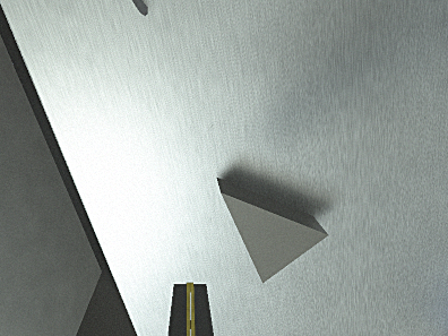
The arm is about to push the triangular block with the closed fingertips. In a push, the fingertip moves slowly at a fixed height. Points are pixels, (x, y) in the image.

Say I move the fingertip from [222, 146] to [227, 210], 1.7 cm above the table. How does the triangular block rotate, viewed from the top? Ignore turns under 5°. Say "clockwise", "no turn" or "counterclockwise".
counterclockwise
